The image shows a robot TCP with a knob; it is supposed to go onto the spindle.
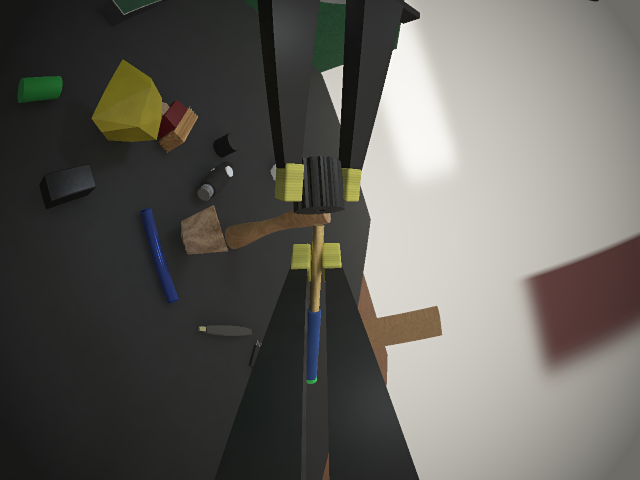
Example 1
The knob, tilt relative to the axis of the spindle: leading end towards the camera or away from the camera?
Towards
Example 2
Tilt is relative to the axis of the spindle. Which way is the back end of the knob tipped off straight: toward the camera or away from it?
The back end is tipped away from the camera.
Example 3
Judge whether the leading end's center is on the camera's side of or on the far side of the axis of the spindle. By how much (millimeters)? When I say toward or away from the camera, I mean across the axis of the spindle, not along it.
Hard to tell from this view: probably between 6.0 mm to the camera's side and 5.0 mm to the far side. I'd look again from closer, or from another side.
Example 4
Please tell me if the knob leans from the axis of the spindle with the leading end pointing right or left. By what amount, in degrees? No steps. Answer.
7° right
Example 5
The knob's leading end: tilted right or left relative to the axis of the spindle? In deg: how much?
7° right
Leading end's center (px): [319, 210]
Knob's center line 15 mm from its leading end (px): [317, 179]
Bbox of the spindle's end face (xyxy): [313, 224, 324, 226]
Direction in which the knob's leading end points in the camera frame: [0.07, 1.00, -0.04]
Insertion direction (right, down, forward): [-0.06, 0.97, 0.24]
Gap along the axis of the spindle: 6.5 mm
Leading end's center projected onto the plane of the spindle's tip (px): [318, 224]
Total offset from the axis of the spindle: 1.3 mm
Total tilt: 18°
